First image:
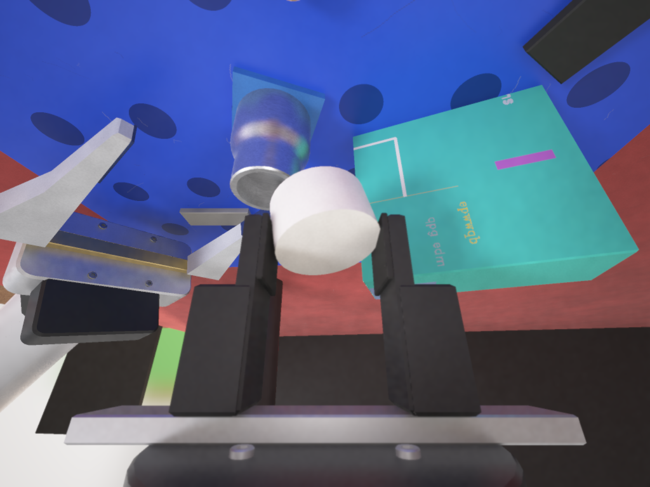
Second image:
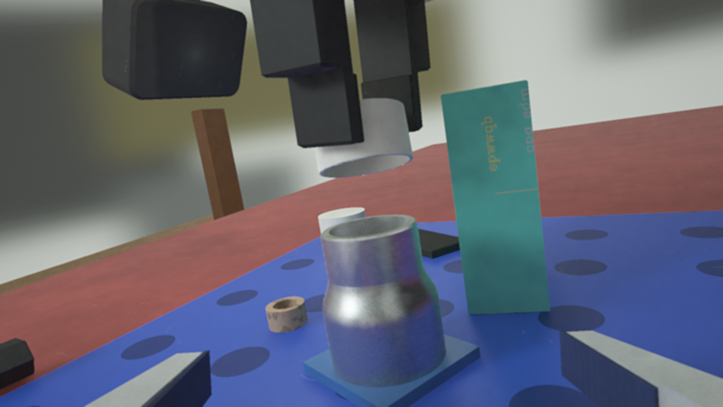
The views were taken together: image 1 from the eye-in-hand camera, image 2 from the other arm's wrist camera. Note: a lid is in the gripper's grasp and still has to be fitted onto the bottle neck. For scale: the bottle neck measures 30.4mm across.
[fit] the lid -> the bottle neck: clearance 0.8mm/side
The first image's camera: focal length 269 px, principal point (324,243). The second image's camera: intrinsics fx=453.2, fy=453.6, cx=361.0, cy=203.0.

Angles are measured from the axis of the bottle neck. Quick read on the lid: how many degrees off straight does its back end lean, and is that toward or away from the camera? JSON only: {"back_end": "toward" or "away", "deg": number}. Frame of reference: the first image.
{"back_end": "toward", "deg": 11}
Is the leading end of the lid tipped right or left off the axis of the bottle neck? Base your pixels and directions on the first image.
left
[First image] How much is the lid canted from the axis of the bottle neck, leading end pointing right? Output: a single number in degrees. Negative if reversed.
-10
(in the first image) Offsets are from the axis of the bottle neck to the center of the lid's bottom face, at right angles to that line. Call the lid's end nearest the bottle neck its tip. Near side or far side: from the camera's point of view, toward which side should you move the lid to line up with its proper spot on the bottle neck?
Far side
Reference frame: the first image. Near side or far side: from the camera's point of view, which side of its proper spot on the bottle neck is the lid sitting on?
Near side
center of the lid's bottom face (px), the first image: (317,205)
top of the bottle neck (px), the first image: (266,191)
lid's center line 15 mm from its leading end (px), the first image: (326,236)
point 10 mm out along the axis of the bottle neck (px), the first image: (263,211)
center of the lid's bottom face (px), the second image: (366,167)
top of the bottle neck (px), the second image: (368,225)
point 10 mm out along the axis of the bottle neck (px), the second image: (363,194)
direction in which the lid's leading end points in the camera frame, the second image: [0.17, 0.98, -0.10]
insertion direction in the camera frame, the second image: [0.16, 0.97, 0.16]
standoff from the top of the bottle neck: 16.0 mm
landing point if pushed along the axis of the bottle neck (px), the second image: (373,210)
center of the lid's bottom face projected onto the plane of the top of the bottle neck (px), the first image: (318,171)
